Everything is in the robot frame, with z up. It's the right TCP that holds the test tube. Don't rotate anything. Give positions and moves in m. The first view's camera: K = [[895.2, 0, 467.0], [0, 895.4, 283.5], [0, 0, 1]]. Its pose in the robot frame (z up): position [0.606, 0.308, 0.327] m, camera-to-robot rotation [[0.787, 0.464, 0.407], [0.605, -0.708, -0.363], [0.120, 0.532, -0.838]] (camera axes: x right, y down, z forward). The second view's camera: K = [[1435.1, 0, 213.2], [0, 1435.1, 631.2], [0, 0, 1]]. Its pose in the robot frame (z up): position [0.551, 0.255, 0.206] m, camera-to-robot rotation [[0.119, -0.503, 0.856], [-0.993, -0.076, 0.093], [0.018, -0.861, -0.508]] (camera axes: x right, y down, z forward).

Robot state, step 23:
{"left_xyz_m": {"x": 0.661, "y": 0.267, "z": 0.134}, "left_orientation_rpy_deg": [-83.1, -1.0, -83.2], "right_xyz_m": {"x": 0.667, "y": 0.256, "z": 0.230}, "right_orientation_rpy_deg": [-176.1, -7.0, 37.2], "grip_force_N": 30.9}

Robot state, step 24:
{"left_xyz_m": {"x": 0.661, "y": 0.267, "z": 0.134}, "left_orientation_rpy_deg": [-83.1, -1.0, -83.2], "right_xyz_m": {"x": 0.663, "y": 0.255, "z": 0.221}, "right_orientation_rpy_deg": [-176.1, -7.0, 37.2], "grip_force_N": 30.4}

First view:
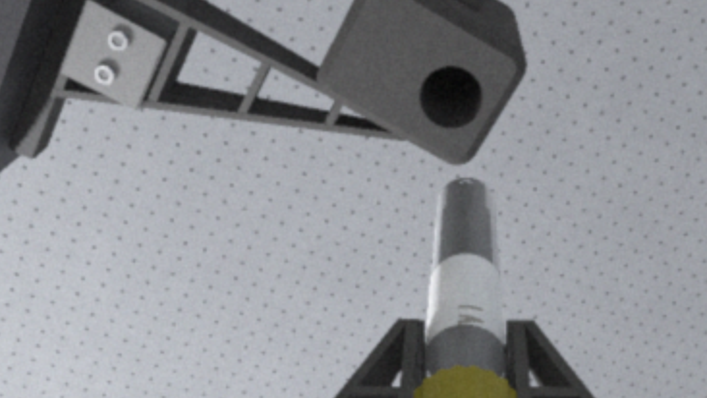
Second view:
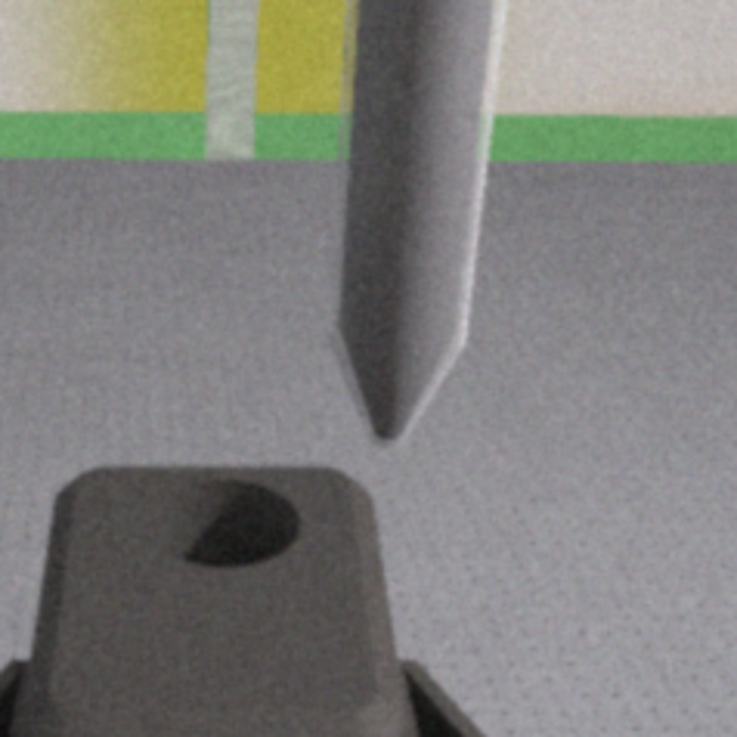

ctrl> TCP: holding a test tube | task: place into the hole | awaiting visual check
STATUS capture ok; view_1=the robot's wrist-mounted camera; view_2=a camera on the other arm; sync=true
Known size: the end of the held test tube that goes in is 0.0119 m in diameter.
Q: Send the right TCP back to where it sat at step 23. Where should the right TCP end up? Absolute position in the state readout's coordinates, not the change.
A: {"x": 0.667, "y": 0.256, "z": 0.230}
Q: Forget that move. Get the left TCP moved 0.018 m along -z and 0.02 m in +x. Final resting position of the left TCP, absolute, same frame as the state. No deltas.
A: {"x": 0.681, "y": 0.267, "z": 0.116}
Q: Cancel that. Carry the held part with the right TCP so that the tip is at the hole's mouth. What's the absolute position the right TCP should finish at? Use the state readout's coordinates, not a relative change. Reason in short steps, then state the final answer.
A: Now at {"x": 0.663, "y": 0.255, "z": 0.221}
Move by {"x": -0.014, "y": 0.013, "z": -0.003}
x: 0.663 - 0.014 = 0.649
y: 0.255 + 0.013 = 0.268
z: 0.221 - 0.003 = 0.218
So: {"x": 0.649, "y": 0.268, "z": 0.218}
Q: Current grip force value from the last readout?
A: 30.4 N
